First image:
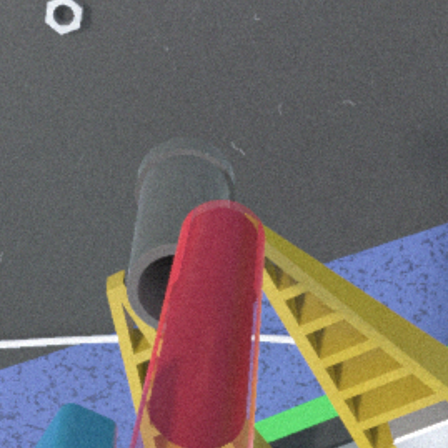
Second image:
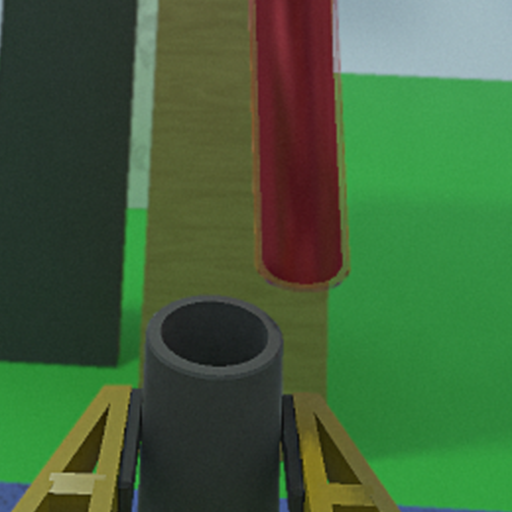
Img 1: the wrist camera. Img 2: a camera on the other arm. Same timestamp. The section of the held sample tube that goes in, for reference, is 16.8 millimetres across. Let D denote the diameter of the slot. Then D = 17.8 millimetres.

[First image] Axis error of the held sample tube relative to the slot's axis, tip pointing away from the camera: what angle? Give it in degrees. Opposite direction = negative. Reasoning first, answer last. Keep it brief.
If it were straight, the held sample tube would be seen about 28° from end-on
It's seen about 27° from end-on
Its back end leans 28 - 27 = 1° closer to the camera, so its tip points farther from the camera
Final answer: 1
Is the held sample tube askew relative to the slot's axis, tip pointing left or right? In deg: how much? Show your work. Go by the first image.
Tip at [222, 236]
50 mm back along its center line: [201, 381]
If it were straight, that would be at [225, 388]
The difference has a component of 24.7 px left
At about 6.56 px/mm, that's 24.7 / 6.56 = 3.8 mm
Its back end leans asin(3.8 / 50) = 4° that way, so its tip points right
Final answer: right, 4°
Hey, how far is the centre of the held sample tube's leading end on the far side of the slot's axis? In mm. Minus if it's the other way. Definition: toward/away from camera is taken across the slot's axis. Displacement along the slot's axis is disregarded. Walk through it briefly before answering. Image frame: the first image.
The first image: tip at [222, 236], slot at [179, 291]
The second image: tip at [302, 272], slot at [214, 331]
Let g be the gap along the axis, d the offset away from the first image's camera, and s the offset to the right in the first image
s ≈ 8.7 mm
In the first image it looks -11.4 mm out along the axis: 0.52 g + 0.86 d - 0.04 s = -11.4
In the second image it looks 9.4 mm out along the axis: 0.88 g - 0.42 d - 0.23 s = 9.4
Solving: g = 5.3 mm, d = -16.1 mm
Final answer: -16.1
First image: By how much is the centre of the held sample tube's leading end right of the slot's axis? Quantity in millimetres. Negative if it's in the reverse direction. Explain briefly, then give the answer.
Tip at [222, 236], slot at [179, 291]
Gap along the axis ≈ 5.2 mm
Pushed straight in, it lands at [222, 224]
Its miss has a component of 42.1 px right
Scale that way ≈ 4.82 px/mm
Offset = 42.1 / 4.82 = 8.7 mm
Final answer: 8.7
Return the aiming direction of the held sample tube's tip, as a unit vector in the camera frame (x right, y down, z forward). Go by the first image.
[0.15, -0.42, 0.89]
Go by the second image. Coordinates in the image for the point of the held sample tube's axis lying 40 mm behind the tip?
[294, 39]
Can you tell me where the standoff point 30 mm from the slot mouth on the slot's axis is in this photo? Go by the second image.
[221, 140]
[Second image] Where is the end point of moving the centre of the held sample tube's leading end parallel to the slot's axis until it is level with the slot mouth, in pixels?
[301, 303]
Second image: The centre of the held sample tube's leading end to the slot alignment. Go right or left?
left
